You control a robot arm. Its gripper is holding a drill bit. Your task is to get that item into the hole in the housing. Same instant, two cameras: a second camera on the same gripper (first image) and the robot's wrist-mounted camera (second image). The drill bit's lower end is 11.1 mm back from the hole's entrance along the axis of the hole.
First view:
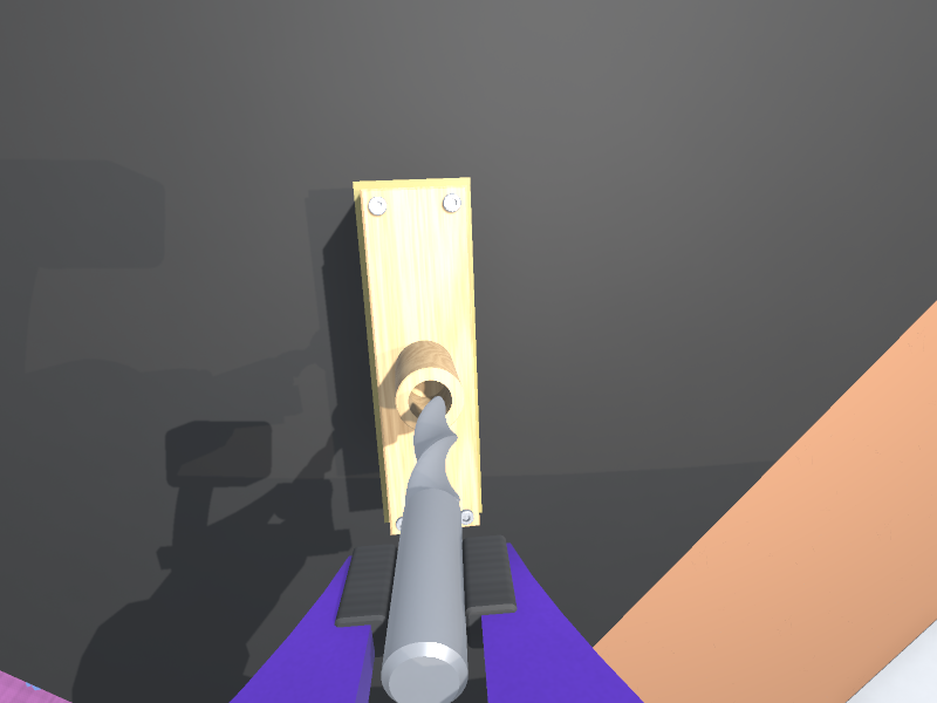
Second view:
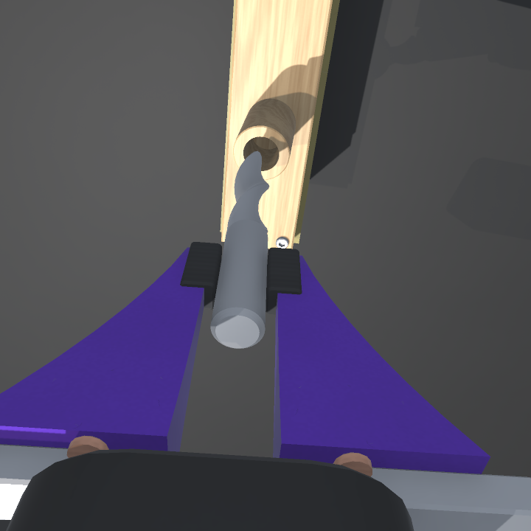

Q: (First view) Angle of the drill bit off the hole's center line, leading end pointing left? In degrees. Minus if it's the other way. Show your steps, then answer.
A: Leading end at (436, 414)
50 mm back along its center line: (432, 517)
If it were straight, that would be at (456, 511)
The difference has a component of 24.8 px left
At about 5.15 px/mm, that's 24.8 / 5.15 = 4.8 mm
Its tail end leans asin(4.8 / 50) = 6° that way, so its leading end points right
Answer: -6
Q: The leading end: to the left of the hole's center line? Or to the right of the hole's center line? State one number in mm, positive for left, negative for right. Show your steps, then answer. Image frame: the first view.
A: Leading end at (436, 414), hole at (430, 401)
Gap along the axis ≈ 11.1 mm
Pushed straight in, it lands at (434, 400)
Its miss has a component of 3.8 px right
Scale that way ≈ 3.29 px/mm
Offset = 3.8 / 3.29 = 1.2 mm
Answer: -1.2
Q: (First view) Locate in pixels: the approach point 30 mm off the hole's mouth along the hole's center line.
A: (437, 443)
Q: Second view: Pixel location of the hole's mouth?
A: (261, 154)
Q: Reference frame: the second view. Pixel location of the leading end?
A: (253, 166)
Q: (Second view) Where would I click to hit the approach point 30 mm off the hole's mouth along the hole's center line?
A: (249, 190)
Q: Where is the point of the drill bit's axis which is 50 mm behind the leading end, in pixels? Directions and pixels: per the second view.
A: (246, 240)
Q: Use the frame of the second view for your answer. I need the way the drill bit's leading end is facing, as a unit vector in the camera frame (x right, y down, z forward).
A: [0.02, -0.56, 0.83]
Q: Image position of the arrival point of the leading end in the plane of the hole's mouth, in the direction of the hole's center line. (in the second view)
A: (258, 153)
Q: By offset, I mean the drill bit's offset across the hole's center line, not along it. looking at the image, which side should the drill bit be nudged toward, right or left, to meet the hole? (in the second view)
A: right
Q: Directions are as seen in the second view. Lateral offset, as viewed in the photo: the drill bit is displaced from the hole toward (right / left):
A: Left
